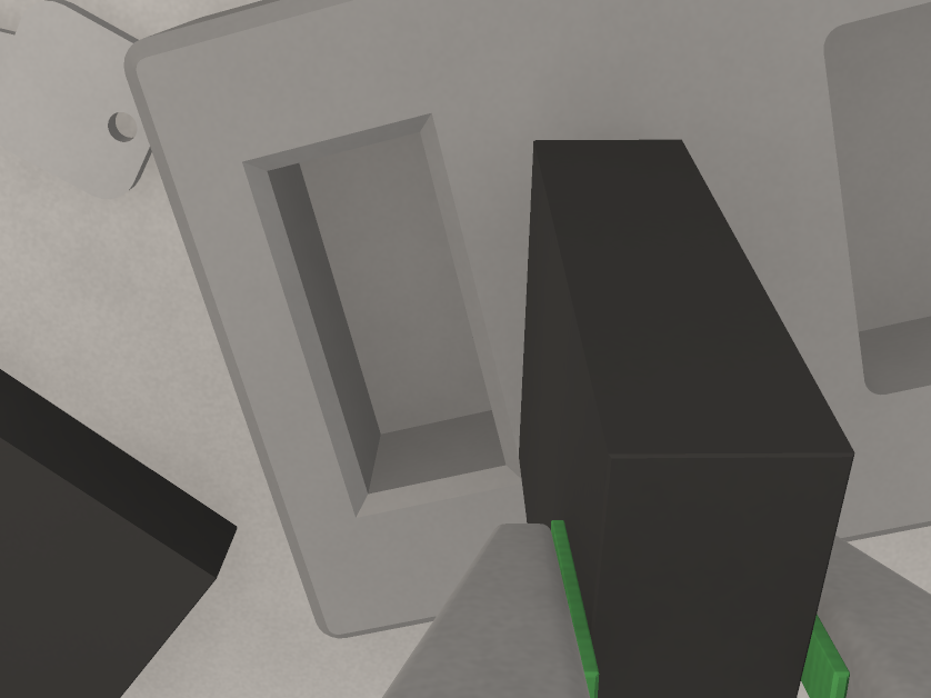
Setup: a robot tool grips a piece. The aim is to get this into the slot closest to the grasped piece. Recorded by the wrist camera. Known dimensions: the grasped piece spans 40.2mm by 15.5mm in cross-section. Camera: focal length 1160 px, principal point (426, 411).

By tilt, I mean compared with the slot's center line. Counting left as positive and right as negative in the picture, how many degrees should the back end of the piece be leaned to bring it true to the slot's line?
3°
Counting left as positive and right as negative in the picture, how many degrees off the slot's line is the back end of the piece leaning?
-3°
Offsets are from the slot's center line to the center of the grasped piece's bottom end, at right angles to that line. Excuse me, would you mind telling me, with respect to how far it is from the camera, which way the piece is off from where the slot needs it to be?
Too near the camera
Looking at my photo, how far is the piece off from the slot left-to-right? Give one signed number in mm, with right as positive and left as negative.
+23.6 mm
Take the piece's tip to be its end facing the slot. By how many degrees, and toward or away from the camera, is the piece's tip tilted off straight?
9 degrees, toward the camera.
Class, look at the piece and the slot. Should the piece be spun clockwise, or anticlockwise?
anticlockwise
